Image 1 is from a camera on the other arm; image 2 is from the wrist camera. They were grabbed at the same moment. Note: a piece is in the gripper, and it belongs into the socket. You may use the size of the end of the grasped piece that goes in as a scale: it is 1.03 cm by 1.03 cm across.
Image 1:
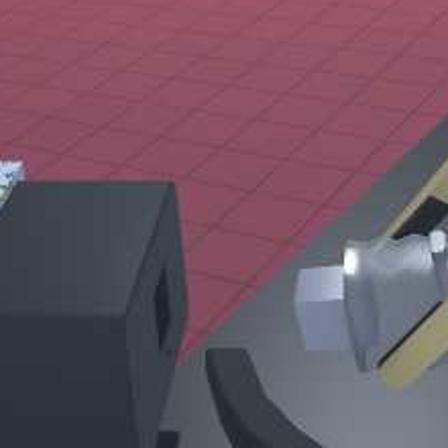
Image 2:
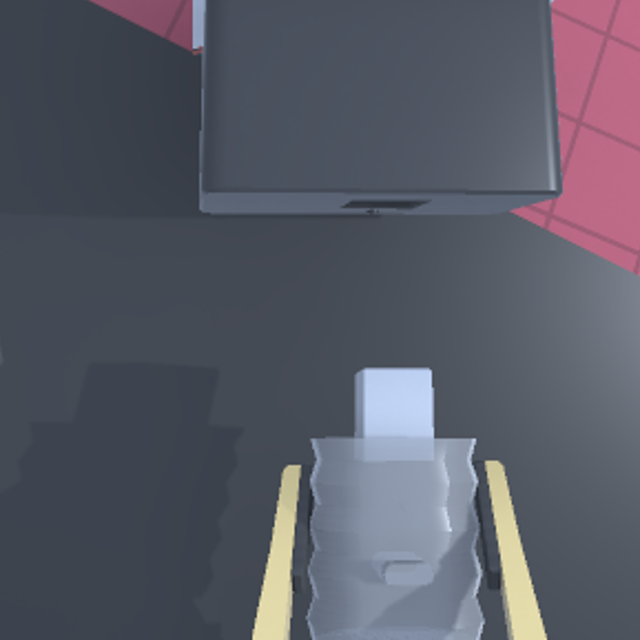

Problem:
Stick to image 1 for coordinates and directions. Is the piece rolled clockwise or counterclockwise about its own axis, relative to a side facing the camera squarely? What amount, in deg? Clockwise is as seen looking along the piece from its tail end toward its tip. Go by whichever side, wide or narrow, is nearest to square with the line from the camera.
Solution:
Counterclockwise, 35°

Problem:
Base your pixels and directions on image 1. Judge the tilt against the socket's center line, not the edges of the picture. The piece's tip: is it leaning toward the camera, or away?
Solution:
away

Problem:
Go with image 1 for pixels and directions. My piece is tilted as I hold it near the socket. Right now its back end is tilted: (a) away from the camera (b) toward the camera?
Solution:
b

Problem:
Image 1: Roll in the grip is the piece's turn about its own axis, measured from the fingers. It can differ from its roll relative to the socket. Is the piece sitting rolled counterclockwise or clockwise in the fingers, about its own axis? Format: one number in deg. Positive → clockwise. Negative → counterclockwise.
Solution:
10

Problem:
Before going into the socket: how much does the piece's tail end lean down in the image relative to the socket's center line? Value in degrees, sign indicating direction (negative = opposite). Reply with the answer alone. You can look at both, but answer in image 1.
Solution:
-6

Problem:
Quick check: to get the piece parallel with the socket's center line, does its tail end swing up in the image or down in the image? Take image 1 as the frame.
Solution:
Down

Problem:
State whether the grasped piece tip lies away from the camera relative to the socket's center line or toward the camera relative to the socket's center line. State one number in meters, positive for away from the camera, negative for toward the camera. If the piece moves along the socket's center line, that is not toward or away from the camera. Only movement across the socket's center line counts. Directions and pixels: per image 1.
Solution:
0.001

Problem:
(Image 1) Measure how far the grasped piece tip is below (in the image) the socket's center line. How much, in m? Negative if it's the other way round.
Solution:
0.000

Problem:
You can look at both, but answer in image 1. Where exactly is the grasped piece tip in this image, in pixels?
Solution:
[302, 309]

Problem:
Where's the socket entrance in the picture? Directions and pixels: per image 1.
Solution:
[162, 309]

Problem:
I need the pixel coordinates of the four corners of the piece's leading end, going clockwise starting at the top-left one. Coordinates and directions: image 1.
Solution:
[298, 271], [310, 315], [306, 349], [293, 303]

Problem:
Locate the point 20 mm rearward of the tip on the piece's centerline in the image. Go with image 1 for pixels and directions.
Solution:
[414, 300]

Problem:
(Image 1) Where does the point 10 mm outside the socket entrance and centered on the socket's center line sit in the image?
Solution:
[216, 310]

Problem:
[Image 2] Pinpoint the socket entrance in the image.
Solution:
[384, 204]

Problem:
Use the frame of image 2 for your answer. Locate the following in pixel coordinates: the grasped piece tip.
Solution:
[392, 370]

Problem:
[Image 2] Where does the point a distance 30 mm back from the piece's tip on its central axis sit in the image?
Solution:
[394, 592]

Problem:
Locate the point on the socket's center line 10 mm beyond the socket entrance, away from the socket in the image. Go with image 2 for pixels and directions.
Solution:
[385, 267]

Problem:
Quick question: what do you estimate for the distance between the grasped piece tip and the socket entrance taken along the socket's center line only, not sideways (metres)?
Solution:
0.026 m

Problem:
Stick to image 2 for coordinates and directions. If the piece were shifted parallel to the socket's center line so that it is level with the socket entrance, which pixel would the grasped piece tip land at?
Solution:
[388, 204]

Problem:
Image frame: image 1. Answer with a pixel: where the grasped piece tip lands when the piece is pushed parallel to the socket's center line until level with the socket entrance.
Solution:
[163, 306]

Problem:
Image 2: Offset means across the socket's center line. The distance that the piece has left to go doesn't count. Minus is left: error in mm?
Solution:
1 mm

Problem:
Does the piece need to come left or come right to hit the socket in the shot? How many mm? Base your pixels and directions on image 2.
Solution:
Left, 1 mm
